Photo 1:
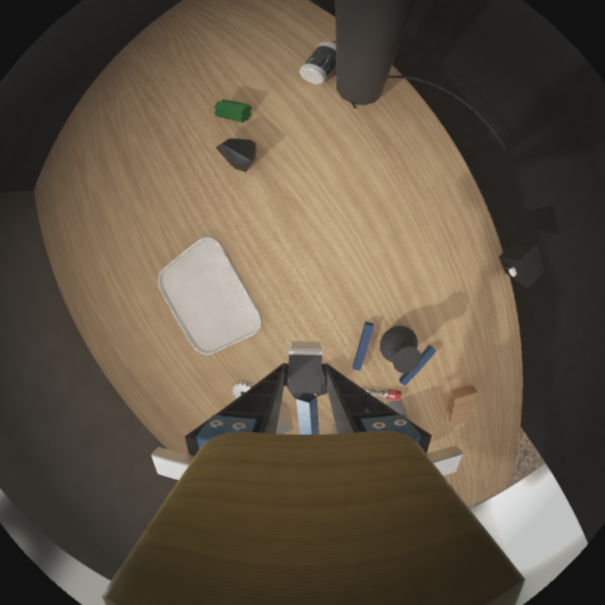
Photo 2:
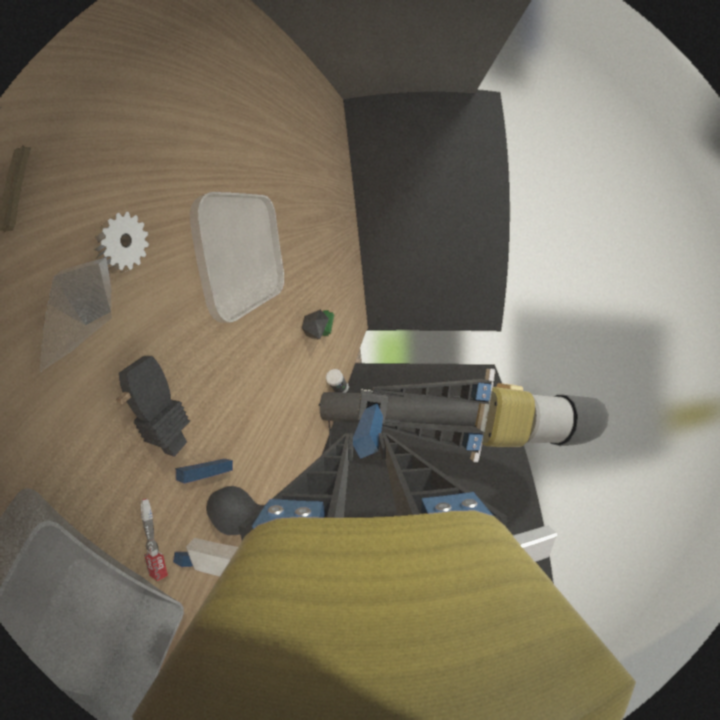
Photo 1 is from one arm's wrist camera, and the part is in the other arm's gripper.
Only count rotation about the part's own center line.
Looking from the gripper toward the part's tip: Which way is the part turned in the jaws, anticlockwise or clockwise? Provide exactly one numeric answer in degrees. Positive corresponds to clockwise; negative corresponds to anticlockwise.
-26
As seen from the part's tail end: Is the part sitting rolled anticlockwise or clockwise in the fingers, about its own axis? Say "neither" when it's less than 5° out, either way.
anticlockwise
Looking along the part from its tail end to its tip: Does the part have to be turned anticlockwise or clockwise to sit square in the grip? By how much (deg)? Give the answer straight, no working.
clockwise, 26°
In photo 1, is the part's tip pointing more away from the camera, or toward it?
toward
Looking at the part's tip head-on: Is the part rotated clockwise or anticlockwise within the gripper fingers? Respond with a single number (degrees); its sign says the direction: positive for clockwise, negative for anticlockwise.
26
